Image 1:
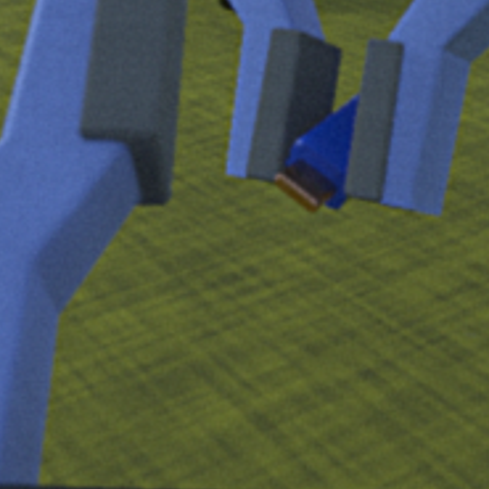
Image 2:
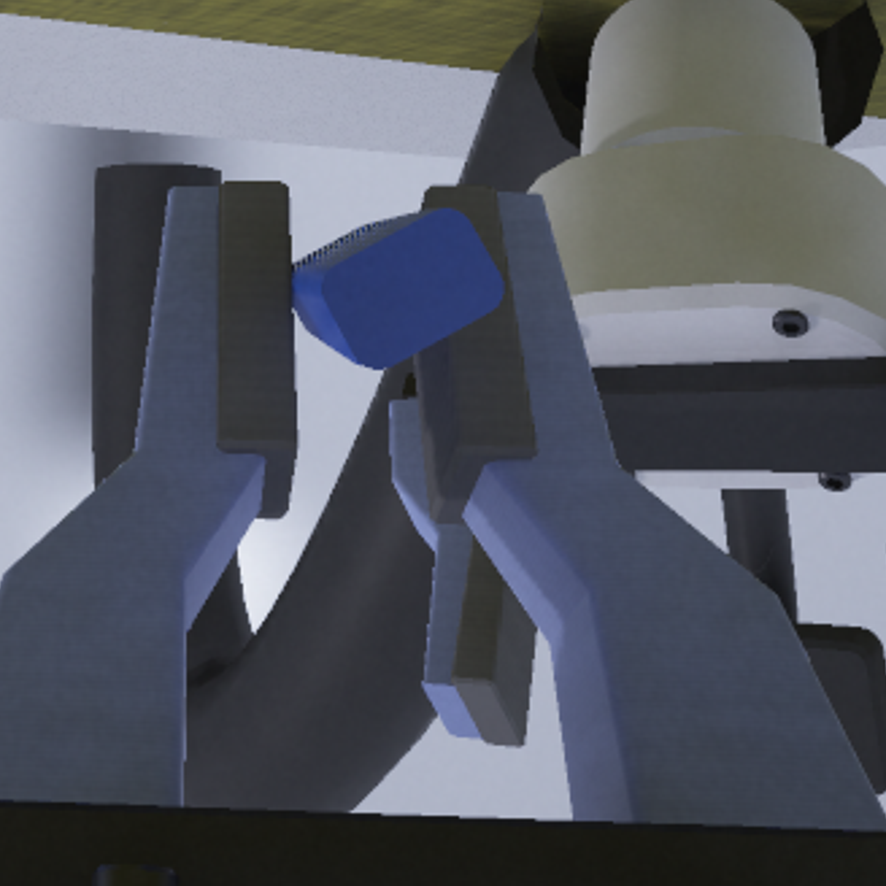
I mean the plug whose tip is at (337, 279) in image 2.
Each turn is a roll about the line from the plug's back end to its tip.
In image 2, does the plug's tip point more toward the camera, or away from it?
away
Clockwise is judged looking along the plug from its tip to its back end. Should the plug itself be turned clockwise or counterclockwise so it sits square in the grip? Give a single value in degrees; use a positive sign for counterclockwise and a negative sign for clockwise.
+29
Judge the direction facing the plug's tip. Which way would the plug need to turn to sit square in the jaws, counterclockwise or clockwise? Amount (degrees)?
counterclockwise, 29°
